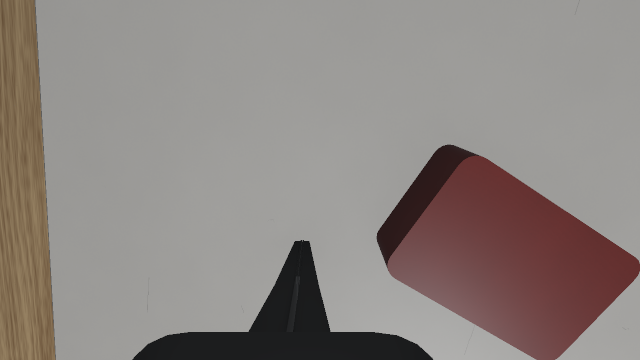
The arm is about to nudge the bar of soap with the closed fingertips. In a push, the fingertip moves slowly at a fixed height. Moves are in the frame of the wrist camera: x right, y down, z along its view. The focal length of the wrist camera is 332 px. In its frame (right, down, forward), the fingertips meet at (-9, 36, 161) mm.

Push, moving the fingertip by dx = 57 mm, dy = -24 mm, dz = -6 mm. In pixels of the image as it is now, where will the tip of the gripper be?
(424, 204)

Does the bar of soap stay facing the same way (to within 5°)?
No
